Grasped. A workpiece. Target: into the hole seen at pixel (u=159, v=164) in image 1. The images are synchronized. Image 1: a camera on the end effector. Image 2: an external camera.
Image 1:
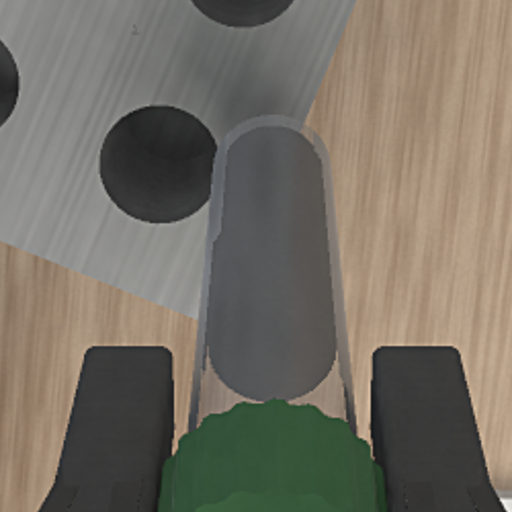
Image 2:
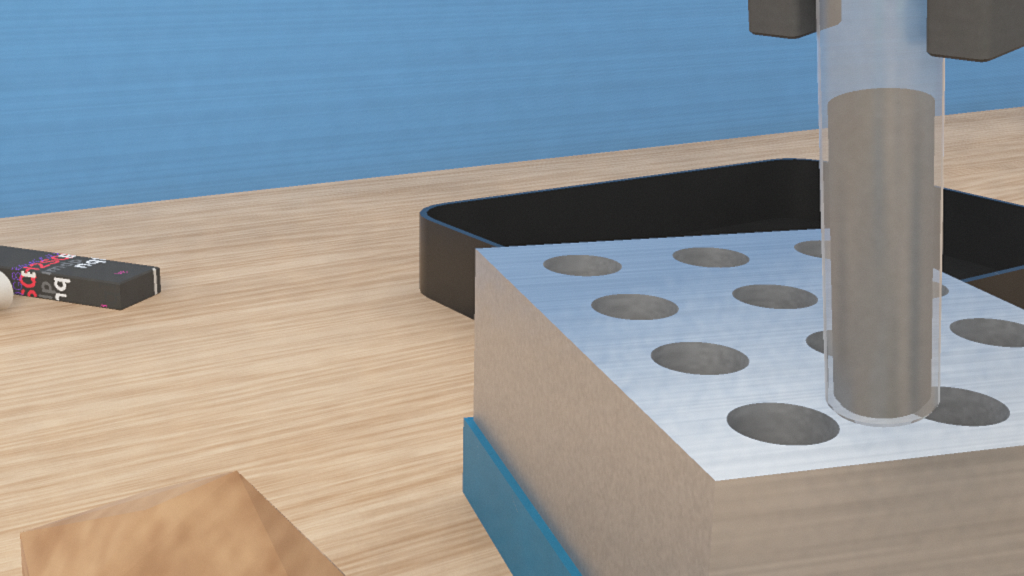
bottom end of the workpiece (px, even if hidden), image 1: (272, 166)
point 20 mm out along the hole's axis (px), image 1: (147, 202)
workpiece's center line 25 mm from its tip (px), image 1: (272, 251)
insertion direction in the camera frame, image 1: [0.00, -0.12, 0.99]
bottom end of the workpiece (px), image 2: (882, 402)
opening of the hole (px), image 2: (782, 423)
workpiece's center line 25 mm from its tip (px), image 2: (881, 249)
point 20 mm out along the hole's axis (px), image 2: (792, 304)
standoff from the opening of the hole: 8.5 mm
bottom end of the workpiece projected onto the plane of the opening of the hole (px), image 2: (876, 454)
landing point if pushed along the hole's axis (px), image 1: (272, 152)
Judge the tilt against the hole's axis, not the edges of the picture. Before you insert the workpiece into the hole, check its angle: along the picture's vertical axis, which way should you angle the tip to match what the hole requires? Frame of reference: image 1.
Down
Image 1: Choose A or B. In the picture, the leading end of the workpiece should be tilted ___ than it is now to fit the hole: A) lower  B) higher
A
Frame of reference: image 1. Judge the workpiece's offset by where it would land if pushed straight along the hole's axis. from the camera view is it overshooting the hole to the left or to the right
to the right
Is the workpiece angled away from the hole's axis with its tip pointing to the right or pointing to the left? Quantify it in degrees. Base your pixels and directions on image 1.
0.0°
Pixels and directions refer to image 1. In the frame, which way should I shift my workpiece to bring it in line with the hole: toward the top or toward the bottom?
bottom
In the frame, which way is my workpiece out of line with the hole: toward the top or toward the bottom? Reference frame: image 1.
top
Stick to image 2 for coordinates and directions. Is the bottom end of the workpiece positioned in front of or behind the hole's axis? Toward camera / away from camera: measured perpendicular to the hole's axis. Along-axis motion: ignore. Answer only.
in front
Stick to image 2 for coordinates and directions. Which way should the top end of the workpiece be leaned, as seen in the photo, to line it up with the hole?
Right
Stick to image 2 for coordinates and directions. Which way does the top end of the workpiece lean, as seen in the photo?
Left
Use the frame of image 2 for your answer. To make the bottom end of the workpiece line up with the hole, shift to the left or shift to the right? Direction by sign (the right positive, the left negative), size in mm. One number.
-14.7
